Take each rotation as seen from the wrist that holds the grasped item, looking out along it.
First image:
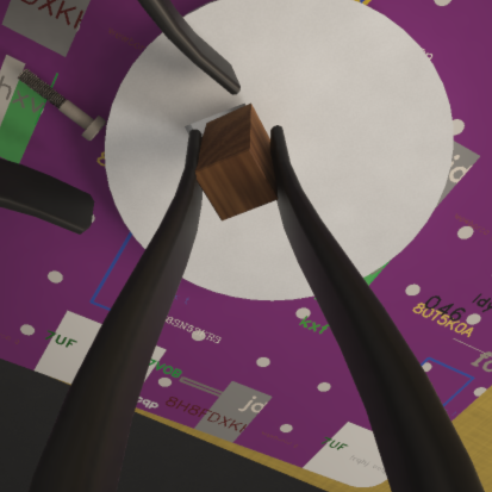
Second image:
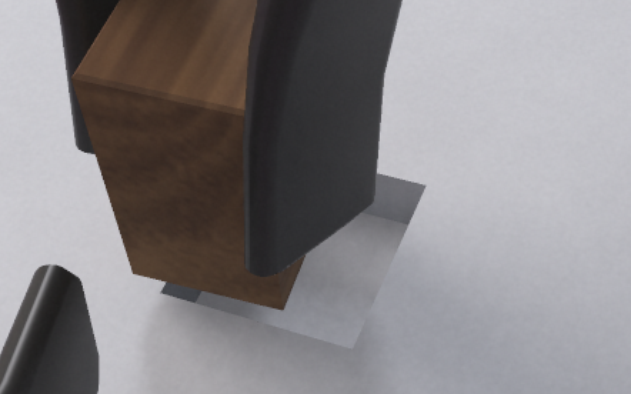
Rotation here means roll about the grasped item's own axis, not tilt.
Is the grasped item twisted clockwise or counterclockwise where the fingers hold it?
Counterclockwise
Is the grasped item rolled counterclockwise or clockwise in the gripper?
Counterclockwise
